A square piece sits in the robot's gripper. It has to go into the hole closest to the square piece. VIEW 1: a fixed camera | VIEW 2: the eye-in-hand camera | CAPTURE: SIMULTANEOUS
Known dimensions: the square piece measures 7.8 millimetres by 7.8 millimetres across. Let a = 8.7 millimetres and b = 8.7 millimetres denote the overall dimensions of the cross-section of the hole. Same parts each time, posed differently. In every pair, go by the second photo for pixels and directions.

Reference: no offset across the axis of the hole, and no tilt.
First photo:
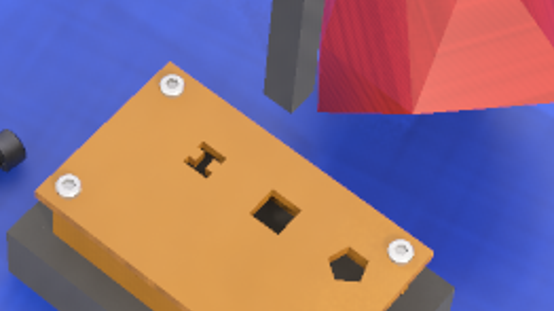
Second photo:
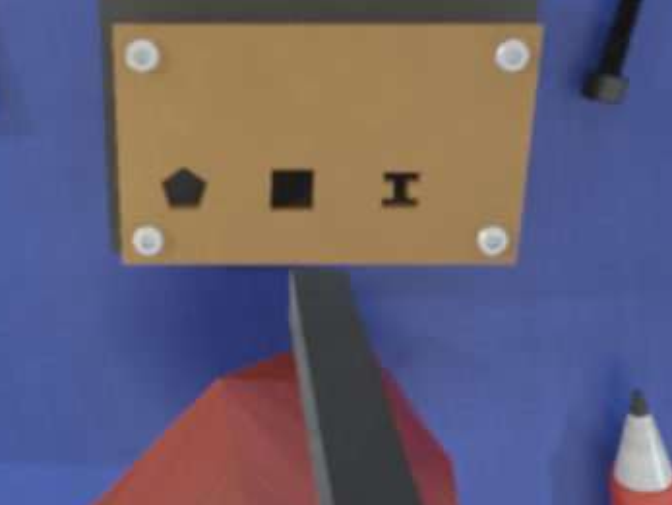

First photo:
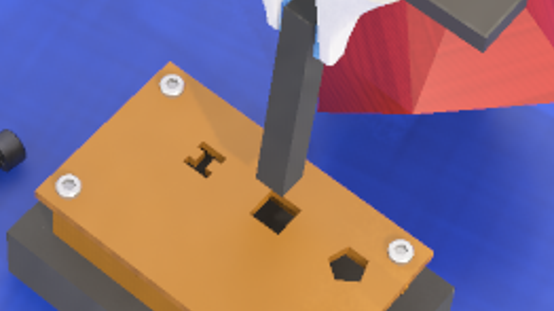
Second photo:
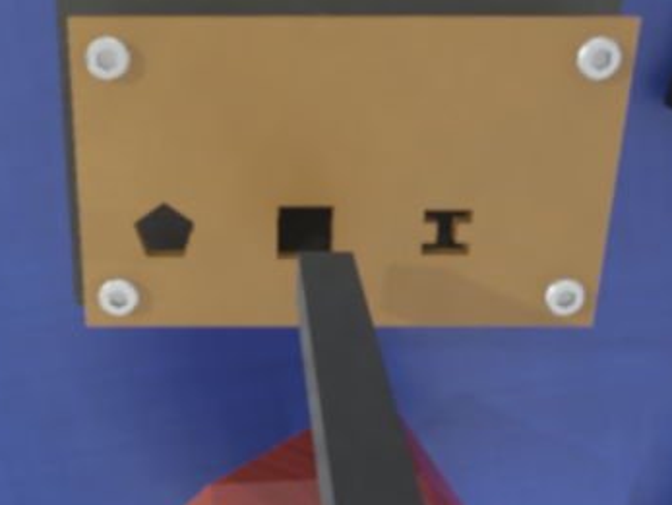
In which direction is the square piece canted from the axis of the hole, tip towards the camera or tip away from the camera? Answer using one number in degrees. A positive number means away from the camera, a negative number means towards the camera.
-2.2
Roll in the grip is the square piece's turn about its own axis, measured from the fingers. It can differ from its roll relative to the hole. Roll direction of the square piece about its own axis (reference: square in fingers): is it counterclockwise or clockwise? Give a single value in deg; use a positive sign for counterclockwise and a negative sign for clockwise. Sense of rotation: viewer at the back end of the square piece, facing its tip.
0.0
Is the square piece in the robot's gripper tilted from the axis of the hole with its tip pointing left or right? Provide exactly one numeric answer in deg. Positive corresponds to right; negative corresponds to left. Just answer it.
+1.5
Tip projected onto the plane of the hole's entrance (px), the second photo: [317, 250]

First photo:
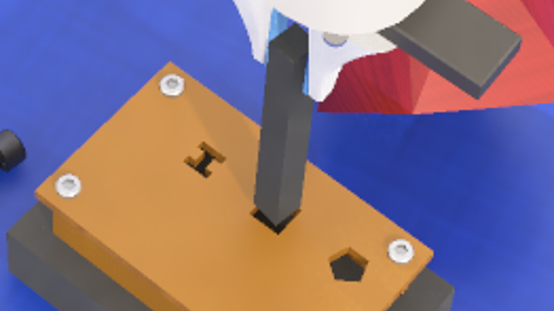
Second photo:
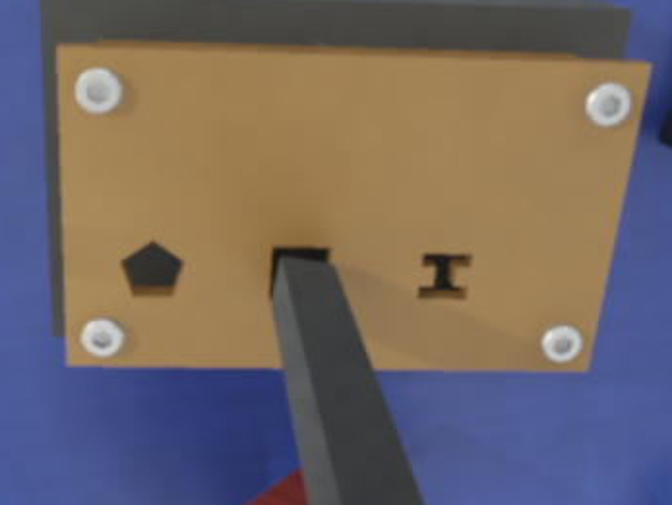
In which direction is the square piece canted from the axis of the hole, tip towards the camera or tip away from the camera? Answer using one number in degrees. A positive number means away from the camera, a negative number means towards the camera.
0.0
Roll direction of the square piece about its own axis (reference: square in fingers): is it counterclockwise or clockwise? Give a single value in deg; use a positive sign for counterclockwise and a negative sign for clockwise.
-10.0
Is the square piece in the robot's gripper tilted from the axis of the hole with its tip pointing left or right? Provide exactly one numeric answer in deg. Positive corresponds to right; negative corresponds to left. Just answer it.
0.0
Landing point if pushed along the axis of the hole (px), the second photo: [299, 276]
